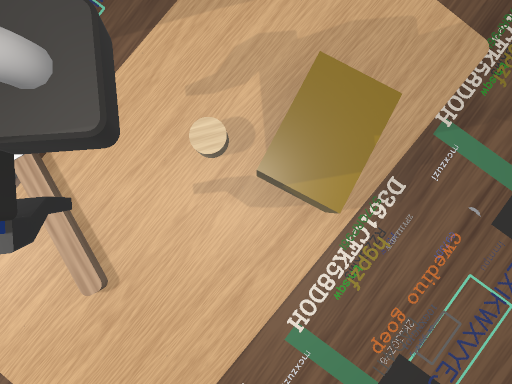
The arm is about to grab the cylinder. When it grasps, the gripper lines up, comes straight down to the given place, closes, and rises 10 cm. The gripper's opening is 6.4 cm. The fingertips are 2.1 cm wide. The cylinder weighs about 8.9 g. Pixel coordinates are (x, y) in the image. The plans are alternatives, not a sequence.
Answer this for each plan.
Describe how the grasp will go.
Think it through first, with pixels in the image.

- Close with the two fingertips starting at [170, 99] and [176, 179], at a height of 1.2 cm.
Way in: clear.
Between the pads: nothing. They close 0.4 cm to the side of it.
Answer: The fingers miss it, and close on air.

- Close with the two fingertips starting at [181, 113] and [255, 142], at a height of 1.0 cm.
Way in: a finger hits the plastic block at [267, 150].
Answer: A finger hits the plastic block on the way in.

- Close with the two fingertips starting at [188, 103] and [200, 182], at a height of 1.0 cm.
Way in: clear.
The fingers overlap it by 1.3 cm from their tips.
Width at the pads: 2.7 cm
Once gripped, the pads press on it about 15° from head-on.
Weight: about 8.9 g
Center of mass: [209, 138], 0.9 cm horizontally from the middle of where it's gripped
The pads can hold that.
Answer: It's held firmly, and lifts cleanly.

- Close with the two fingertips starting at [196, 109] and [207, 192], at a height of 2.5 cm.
Way in: clear.
Between the pads: nothing. They close 0.2 cm short of it.
Answer: The fingers miss it, and close on air.
